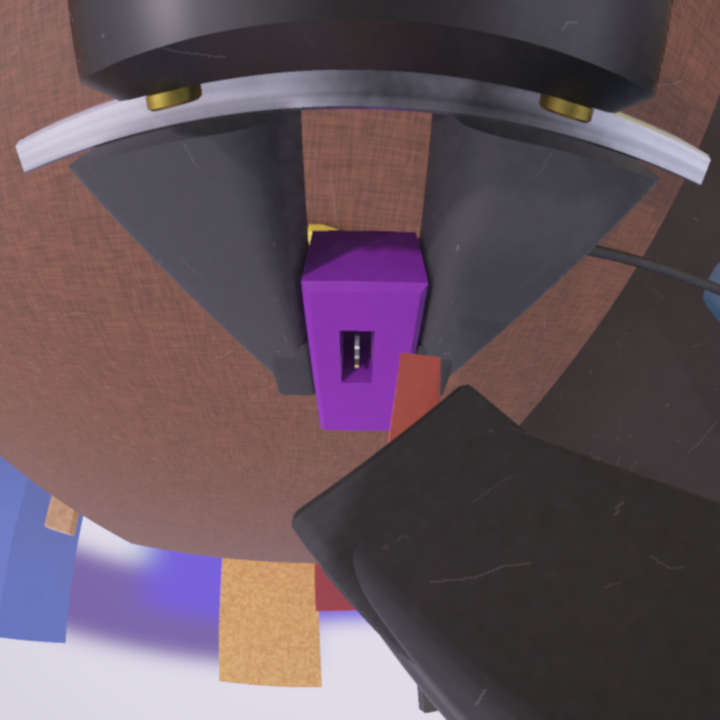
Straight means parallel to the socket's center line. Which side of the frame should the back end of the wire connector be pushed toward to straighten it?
Right

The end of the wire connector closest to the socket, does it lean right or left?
It leans right.

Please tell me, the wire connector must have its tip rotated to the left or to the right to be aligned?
To the left.

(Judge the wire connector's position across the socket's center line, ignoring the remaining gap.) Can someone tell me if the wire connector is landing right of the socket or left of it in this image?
It's landing right of it.

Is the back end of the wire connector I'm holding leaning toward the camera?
Yes.

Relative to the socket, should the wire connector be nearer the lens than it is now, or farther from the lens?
Farther

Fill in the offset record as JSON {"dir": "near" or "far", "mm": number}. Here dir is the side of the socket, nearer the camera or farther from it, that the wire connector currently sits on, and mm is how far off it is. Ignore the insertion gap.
{"dir": "near", "mm": 6.1}

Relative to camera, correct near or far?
Far
